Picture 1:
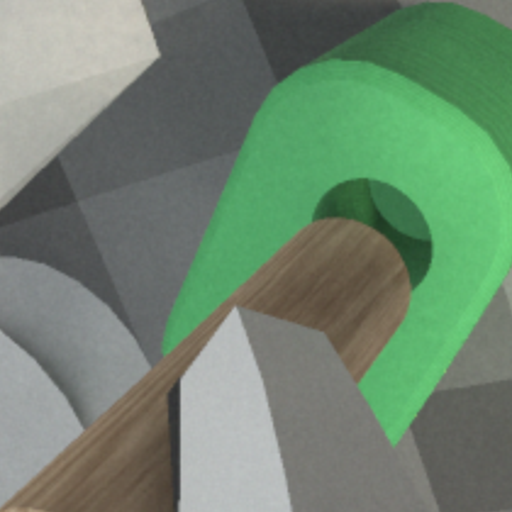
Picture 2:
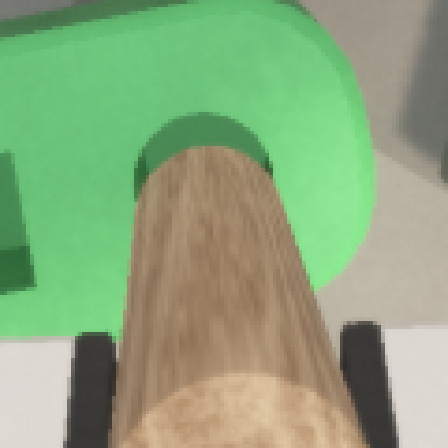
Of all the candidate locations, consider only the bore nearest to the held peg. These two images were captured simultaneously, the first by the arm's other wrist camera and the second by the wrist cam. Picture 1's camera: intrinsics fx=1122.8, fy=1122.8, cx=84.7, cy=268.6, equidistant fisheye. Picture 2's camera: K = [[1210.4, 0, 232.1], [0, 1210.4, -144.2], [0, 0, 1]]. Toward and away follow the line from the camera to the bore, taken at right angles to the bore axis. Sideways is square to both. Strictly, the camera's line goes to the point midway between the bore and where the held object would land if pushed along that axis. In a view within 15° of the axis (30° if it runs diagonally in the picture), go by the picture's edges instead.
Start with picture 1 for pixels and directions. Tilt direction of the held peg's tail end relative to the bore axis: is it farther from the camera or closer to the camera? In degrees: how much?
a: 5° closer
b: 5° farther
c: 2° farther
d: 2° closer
d
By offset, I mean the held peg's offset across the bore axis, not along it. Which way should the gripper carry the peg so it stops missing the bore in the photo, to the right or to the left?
It should carry it to the left.
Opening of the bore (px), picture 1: (370, 240)
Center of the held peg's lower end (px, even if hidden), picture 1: (346, 280)
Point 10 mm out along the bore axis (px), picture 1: (329, 283)
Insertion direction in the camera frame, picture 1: [0.56, -0.39, 0.73]
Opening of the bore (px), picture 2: (203, 183)
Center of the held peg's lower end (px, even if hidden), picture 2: (209, 219)
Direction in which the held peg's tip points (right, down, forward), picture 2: [-0.05, 0.02, 1.00]
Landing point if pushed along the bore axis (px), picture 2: (209, 194)
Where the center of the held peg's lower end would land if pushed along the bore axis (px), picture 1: (381, 243)
